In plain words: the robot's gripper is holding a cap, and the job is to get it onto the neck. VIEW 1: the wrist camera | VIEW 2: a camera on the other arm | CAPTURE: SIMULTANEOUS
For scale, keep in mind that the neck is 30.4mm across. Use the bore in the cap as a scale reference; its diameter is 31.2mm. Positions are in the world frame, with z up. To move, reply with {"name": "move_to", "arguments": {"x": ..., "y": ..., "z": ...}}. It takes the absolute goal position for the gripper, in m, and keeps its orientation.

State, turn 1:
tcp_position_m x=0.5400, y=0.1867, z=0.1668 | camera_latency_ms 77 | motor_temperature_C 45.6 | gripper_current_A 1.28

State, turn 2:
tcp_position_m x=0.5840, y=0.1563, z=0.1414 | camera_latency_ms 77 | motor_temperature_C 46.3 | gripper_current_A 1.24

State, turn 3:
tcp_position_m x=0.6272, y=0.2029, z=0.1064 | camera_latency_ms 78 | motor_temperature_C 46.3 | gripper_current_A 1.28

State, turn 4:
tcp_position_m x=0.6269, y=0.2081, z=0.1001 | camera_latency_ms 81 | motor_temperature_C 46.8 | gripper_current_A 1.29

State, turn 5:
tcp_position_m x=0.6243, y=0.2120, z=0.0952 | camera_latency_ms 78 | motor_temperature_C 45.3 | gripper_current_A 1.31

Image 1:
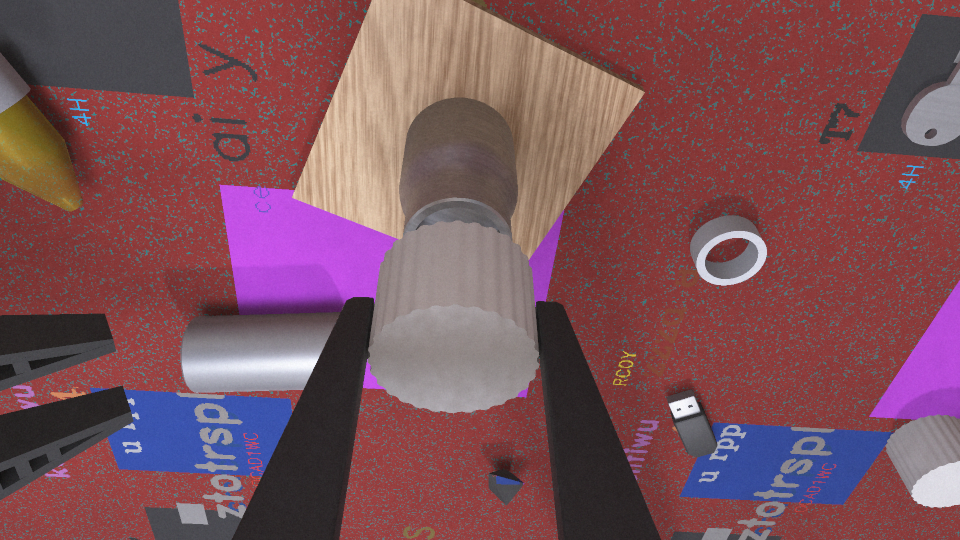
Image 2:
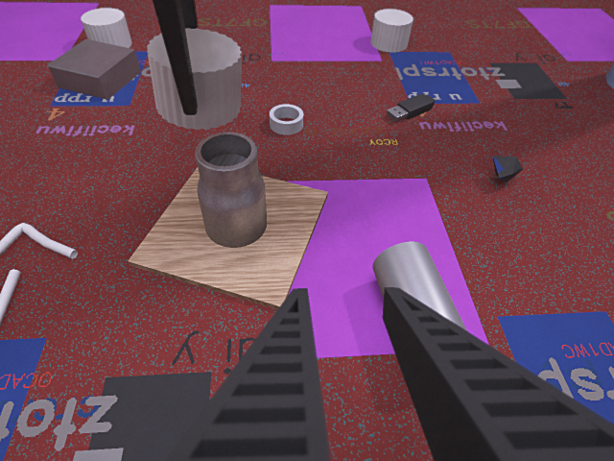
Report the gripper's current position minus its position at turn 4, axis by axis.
x=-0.0026, y=0.0039, z=-0.0049
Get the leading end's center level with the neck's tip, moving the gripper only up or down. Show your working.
Now at x=0.6243, y=0.2120, z=0.0952
Move by x=0.0000, y=0.0000, z=-0.0258
x: 0.6243 + 0.0000 = 0.6243
y: 0.2120 + 0.0000 = 0.2120
z: 0.0952 - 0.0258 = 0.0694
Final answer: {"name": "move_to", "arguments": {"x": 0.6243, "y": 0.2120, "z": 0.0694}}
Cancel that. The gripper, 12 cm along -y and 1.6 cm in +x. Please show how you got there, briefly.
Now at x=0.6243, y=0.2120, z=0.0952
Move by x=0.0160, y=-0.1200, z=0.0000
x: 0.6243 + 0.0160 = 0.6403
y: 0.2120 - 0.1200 = 0.0920
z: 0.0952 + 0.0000 = 0.0952
Final answer: {"name": "move_to", "arguments": {"x": 0.6403, "y": 0.0920, "z": 0.0952}}
